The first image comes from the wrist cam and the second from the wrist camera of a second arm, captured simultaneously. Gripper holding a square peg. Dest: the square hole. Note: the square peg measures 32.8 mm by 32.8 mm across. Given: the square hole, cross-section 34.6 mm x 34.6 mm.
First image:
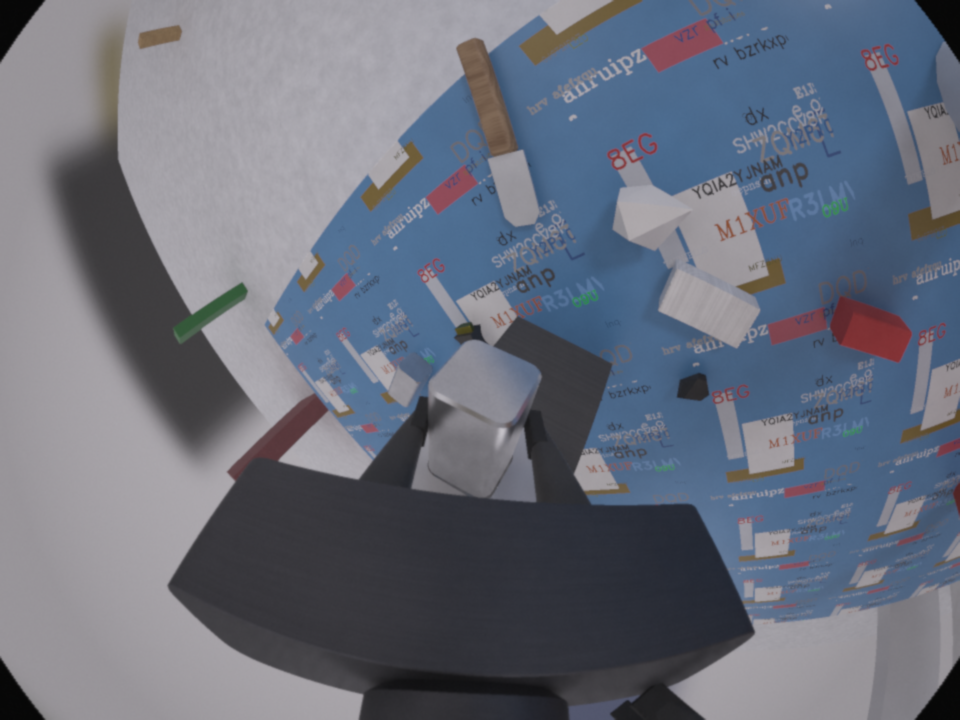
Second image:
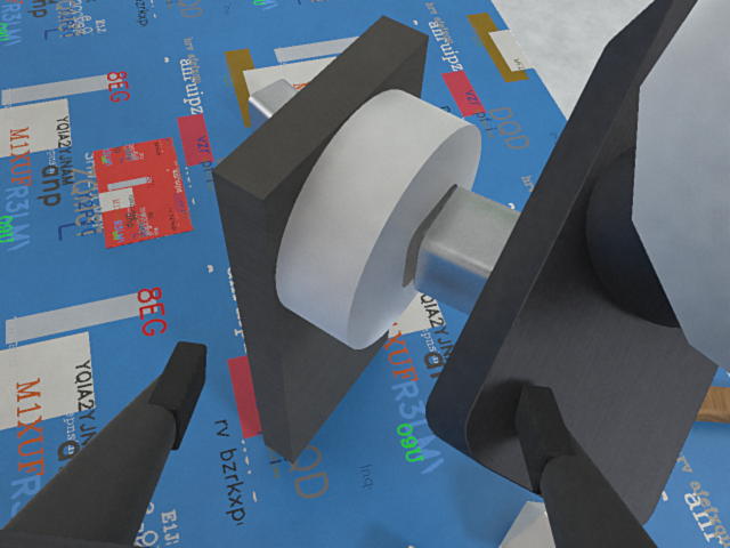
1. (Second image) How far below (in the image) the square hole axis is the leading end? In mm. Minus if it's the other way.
-1

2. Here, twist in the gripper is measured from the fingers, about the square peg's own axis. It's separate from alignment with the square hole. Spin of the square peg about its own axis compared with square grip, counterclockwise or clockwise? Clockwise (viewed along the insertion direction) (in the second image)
clockwise

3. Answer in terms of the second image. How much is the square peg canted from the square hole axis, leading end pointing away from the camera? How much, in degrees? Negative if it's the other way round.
-1

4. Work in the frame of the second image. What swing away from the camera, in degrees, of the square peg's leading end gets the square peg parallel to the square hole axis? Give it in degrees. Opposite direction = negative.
1

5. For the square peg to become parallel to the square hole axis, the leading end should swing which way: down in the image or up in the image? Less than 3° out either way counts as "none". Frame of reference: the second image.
up

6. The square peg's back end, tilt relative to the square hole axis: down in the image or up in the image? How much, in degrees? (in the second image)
up, 4°

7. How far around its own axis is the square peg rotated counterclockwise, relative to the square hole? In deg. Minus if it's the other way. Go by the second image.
0

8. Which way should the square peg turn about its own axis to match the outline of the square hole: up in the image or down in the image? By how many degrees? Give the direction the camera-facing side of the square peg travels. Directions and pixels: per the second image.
0°
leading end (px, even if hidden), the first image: (471, 459)
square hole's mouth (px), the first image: (471, 460)
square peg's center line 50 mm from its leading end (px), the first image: (484, 394)
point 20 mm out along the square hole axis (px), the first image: (479, 439)
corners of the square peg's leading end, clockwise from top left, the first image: (459, 423), (512, 450), (484, 499), (426, 468)
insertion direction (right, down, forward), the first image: [-0.19, 0.69, 0.70]
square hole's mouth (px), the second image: (429, 236)
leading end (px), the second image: (434, 237)
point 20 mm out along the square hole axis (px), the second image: (477, 262)
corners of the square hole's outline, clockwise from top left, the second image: (459, 176), (446, 235), (400, 294), (409, 238)
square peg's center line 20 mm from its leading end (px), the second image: (483, 260)
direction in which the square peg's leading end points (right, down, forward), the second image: [-0.87, -0.42, 0.27]
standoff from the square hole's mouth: 2 mm
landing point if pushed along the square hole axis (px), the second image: (429, 235)
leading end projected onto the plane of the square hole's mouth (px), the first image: (470, 461)
